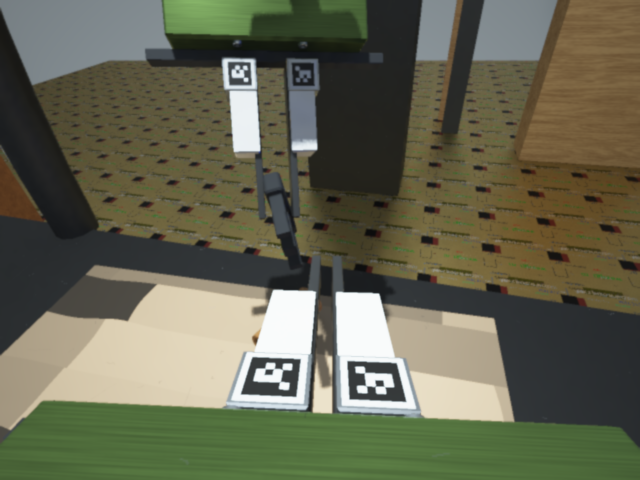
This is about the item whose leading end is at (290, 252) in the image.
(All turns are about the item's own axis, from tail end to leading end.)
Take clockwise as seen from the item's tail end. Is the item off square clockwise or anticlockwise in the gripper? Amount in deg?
clockwise, 14.5°

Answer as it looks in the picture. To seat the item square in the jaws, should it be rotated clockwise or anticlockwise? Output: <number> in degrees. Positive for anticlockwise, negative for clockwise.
-14.5

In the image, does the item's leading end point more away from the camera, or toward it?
toward
